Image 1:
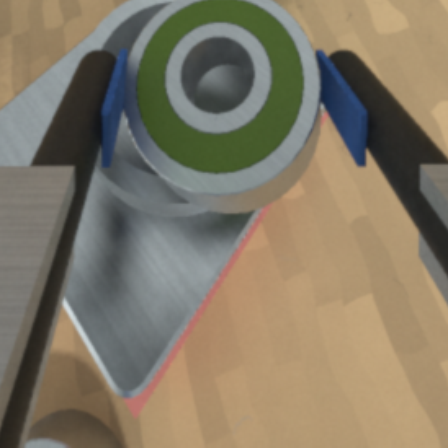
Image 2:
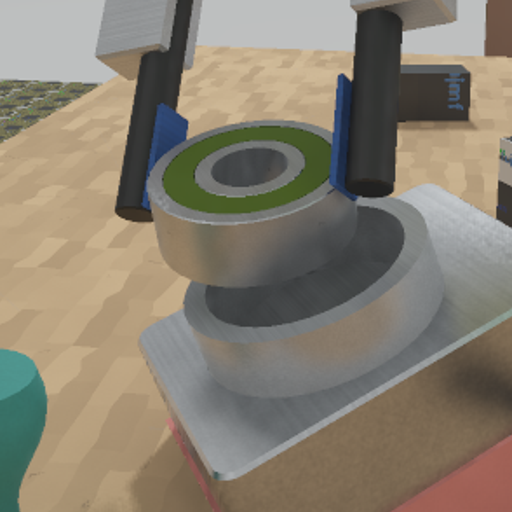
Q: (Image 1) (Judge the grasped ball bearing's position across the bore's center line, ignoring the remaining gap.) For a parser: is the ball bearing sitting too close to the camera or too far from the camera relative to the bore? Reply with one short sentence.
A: It is too close to the camera.
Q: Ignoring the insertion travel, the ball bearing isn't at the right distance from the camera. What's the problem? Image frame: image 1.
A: It's too close to the camera.
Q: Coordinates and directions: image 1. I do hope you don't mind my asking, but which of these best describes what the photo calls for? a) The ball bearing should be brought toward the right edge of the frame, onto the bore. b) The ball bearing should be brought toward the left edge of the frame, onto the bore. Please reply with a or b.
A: b
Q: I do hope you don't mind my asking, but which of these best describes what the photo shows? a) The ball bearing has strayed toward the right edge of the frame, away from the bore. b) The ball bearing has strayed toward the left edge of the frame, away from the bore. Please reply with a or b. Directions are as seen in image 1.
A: a
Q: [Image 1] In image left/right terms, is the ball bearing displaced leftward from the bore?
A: No
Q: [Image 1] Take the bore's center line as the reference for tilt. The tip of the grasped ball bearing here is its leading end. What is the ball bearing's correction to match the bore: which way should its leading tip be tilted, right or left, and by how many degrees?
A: Left, 13 degrees
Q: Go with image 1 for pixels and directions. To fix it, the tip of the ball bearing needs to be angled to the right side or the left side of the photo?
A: It needs to be angled to the left side.
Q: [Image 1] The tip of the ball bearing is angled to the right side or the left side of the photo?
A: It is angled to the right side.
